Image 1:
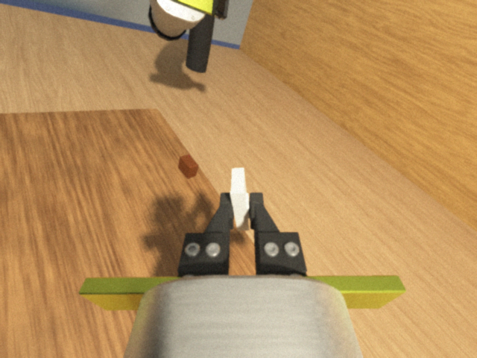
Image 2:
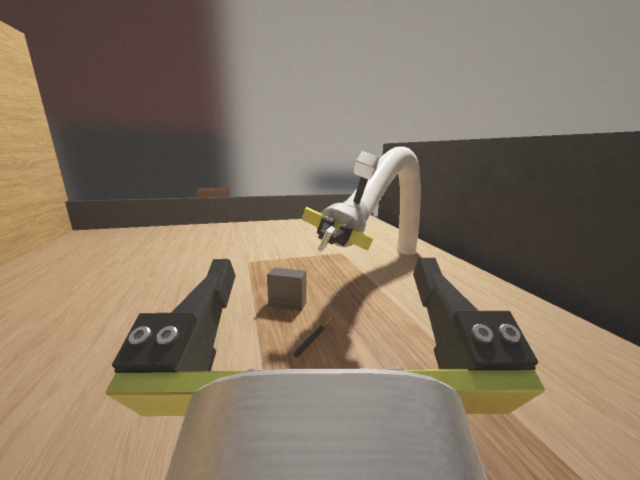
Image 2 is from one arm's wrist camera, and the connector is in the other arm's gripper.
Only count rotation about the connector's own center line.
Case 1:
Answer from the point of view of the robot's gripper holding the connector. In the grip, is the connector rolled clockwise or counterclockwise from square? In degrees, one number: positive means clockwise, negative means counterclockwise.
-5.1
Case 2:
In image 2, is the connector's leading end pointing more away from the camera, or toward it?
toward
